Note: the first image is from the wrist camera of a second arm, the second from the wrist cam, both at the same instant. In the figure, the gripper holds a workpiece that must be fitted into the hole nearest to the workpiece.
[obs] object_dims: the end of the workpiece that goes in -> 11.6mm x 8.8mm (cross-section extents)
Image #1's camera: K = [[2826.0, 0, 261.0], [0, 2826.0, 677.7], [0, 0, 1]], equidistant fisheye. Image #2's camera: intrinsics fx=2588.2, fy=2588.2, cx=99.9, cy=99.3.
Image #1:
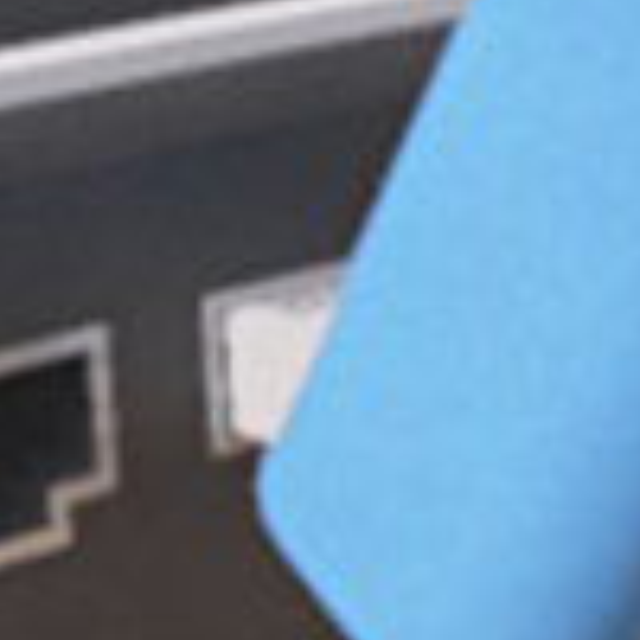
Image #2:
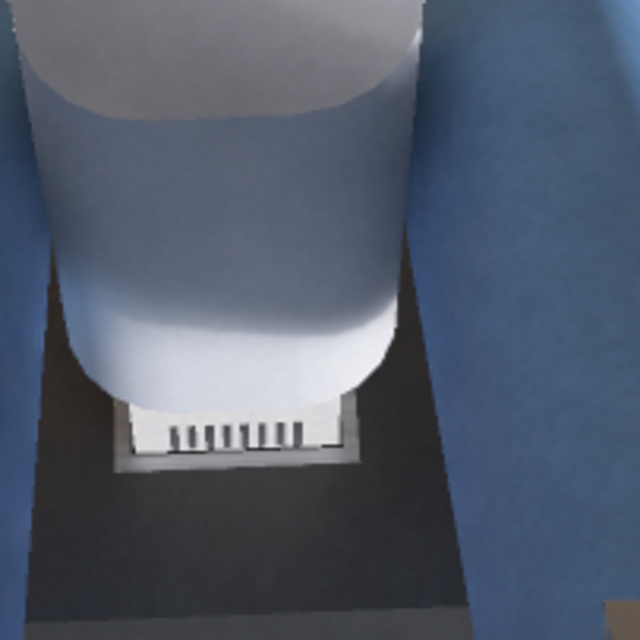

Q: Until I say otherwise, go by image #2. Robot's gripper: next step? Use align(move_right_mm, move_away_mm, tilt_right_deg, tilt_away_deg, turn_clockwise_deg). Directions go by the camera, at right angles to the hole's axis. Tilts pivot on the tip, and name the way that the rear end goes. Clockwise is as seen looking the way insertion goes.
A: align(0.0, 0.2, 0, 0, 0)
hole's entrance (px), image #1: (307, 350)
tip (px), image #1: (308, 347)
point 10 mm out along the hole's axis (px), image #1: (428, 384)
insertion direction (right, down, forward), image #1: [-0.63, -0.27, 0.73]
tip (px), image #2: (234, 397)
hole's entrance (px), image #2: (234, 394)
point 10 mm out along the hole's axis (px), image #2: (230, 323)
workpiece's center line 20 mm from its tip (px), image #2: (227, 244)
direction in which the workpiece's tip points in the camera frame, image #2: [0.06, 0.49, 0.87]
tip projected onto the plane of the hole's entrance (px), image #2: (234, 398)
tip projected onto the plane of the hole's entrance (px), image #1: (306, 346)
